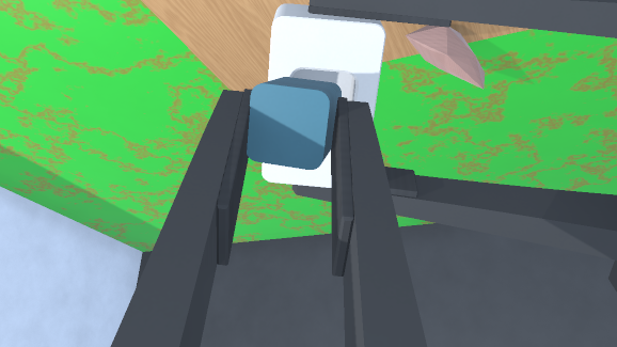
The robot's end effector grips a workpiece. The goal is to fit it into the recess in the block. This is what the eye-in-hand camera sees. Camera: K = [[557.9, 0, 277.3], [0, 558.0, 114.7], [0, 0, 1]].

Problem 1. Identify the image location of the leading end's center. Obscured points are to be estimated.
[305, 113]
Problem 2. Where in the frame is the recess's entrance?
[321, 101]
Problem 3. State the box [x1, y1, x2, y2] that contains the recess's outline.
[287, 68, 357, 133]
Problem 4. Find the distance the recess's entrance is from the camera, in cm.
16.5 cm
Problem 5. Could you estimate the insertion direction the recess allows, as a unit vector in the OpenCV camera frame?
[0.06, -0.38, 0.92]
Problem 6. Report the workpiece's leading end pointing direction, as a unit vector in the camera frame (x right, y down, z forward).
[0.22, -0.13, 0.97]
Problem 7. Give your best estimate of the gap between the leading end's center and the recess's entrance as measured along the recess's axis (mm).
17.6 mm
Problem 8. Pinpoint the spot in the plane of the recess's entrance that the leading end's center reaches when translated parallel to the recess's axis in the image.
[306, 90]
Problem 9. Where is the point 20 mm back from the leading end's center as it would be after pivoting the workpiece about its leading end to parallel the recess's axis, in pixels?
[304, 145]
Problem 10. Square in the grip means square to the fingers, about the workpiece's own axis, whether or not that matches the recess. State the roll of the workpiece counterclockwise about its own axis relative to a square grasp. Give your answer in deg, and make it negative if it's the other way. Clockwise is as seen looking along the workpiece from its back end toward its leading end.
-1.3
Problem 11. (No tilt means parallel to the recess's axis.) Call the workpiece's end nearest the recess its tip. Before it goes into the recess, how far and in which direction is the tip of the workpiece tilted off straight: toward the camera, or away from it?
15.1° away from the camera
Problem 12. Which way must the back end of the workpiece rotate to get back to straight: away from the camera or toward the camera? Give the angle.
Away from the camera, 15.1°
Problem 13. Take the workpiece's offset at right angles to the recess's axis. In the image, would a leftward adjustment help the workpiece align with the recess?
No
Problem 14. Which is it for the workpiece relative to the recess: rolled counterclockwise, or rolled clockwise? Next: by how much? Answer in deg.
0.0 deg
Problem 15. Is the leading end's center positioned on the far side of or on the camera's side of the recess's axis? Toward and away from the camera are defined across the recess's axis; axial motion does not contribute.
camera's side
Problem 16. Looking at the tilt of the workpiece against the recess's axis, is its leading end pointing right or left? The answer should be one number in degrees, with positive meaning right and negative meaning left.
8.7
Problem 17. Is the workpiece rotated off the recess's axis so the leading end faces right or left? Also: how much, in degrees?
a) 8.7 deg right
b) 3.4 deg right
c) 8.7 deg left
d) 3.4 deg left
a
